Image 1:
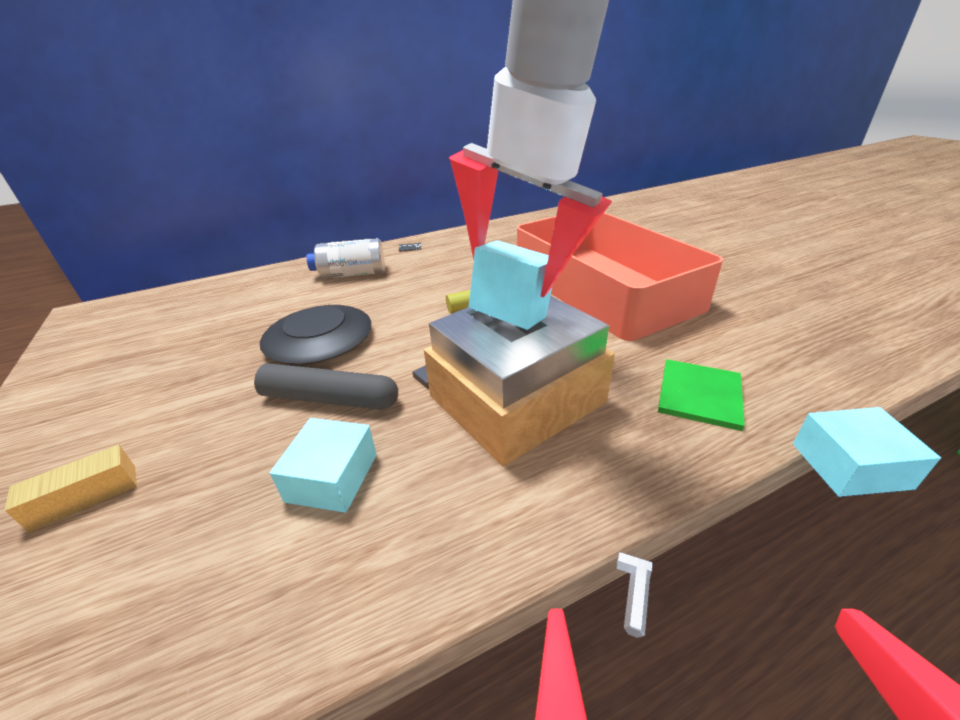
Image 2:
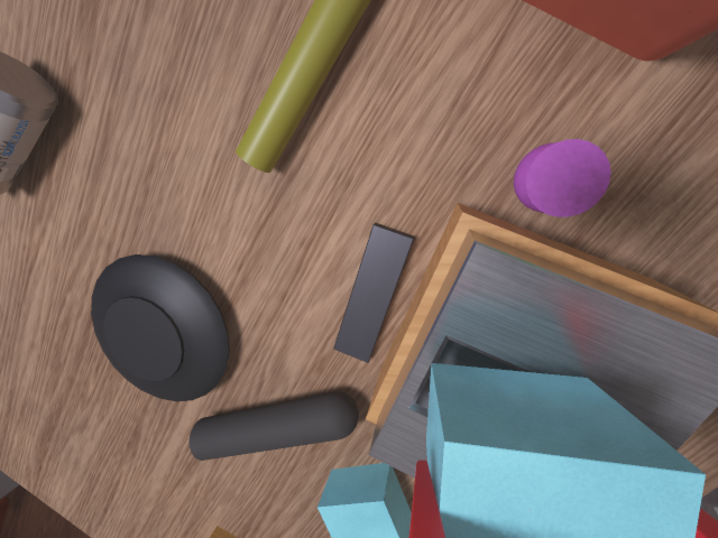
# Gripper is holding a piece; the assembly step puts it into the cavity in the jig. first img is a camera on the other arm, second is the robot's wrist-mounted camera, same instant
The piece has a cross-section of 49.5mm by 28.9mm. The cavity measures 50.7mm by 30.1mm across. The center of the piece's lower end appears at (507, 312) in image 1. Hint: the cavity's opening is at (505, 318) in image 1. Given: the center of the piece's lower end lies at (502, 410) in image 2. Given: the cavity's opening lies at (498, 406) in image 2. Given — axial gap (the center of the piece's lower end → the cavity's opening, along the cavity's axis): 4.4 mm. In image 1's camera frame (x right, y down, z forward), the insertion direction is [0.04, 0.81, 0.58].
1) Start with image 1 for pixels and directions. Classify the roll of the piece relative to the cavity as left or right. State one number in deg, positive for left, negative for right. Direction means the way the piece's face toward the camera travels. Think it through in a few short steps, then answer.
Across its leading end, its midline runs from (479, 302) to (536, 323)
Matched to the cavity, that would run from (486, 299) to (529, 326)
So it's rolled about 20° right
=> -20

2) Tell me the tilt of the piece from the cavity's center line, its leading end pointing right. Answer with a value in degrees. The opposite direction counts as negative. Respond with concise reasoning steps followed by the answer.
Leading end at (507, 312)
30 mm back along its center line: (513, 273)
If it were straight, that would be at (506, 274)
The difference has a component of 6.6 px right
At about 1.43 px/mm, that's 6.6 / 1.43 = 4.6 mm
Its tail end leans asin(4.6 / 30) = 9° that way, so its leading end points left
=> -9

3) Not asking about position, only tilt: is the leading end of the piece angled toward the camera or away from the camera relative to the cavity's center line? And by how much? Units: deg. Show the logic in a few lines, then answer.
Leading end at (507, 312)
30 mm back along its center line: (513, 273)
If it were straight, that would be at (506, 274)
The difference has a component of 1.8 px away from the camera
At about 0.61 px/mm, that's 1.8 / 0.61 = 3.0 mm
Its tail end leans asin(3.0 / 30) = 6° that way, so its leading end points toward the camera
=> 6 deg toward

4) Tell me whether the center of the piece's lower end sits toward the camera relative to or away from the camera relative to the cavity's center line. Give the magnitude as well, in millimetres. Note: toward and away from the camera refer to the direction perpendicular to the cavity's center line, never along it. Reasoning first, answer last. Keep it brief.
Image 1: leading end at (507, 312), cavity at (505, 318)
Image 2: leading end at (502, 410), cavity at (498, 406)
Let g be the gap along the axis, d the offset away from image 1's camera, and s the offset to the right in image 1
s ≈ 1.3 mm
In image 1 it looks 4.4 mm out along the axis: 0.86 g + 0.51 d = 4.4
In image 2 it looks 1.5 mm out along the axis: 0.6 g - 0.78 d - 0.19 s = 1.5
Solving: g = 4.4 mm, d = 1.2 mm
=> 1.2 mm away
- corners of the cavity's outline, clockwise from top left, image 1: (469, 312), (500, 299), (544, 325), (511, 340)
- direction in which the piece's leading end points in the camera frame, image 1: [-0.11, 0.86, 0.50]
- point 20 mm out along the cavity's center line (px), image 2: (509, 449)
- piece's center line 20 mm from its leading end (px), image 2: (522, 447)
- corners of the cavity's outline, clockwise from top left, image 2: (449, 341), (594, 405), (546, 468), (415, 406)
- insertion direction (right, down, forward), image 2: [0.23, -0.26, 0.94]
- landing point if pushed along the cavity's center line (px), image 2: (500, 402)
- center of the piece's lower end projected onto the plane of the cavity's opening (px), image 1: (507, 317)
